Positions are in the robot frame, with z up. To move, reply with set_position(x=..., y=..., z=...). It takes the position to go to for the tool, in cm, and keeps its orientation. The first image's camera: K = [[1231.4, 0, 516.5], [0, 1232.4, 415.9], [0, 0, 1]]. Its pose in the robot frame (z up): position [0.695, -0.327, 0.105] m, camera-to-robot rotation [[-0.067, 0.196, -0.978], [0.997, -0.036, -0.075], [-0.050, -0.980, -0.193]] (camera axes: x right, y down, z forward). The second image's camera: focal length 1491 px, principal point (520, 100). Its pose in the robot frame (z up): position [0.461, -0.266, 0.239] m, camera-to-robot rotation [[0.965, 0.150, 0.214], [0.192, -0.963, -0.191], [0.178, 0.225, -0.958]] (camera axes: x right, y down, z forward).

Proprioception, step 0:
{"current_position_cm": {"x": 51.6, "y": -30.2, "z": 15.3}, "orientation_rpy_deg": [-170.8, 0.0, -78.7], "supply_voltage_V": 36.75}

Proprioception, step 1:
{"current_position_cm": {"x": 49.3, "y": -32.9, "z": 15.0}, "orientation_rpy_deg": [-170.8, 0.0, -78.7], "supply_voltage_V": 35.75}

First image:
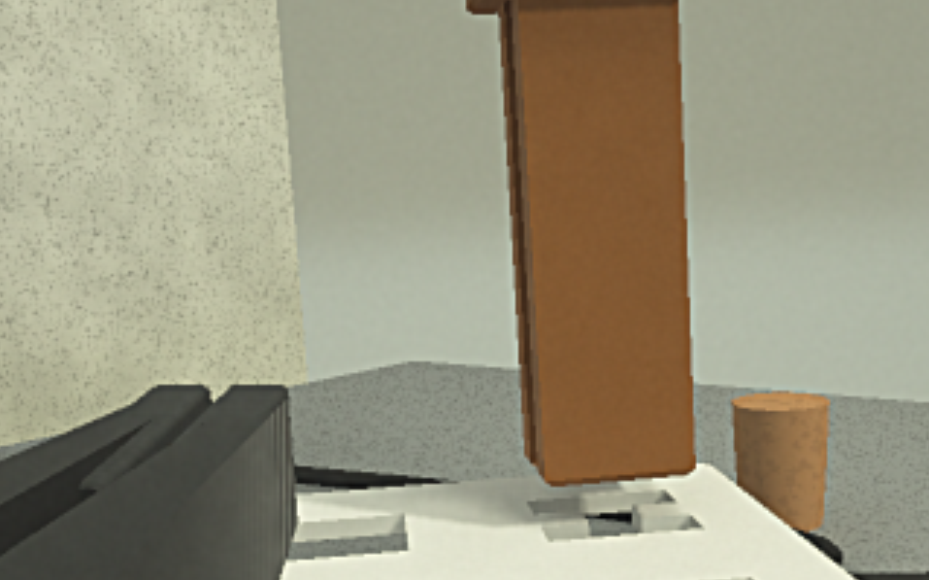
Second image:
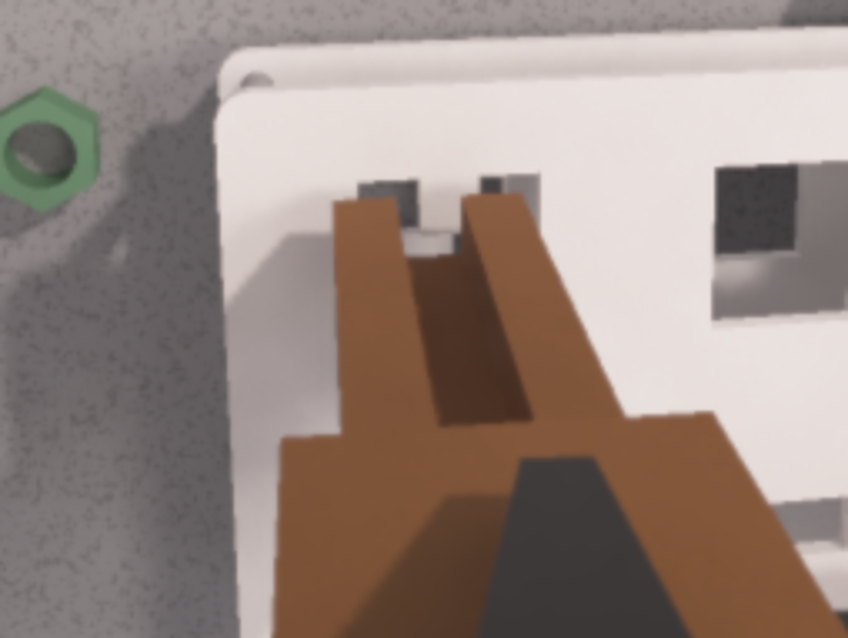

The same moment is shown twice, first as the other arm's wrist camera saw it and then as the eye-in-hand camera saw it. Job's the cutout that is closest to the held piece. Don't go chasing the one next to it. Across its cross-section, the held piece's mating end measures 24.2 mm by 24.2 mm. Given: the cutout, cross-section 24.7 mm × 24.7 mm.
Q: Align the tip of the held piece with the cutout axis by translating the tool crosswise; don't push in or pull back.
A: set_position(x=49.7, y=-32.8, z=15.0)
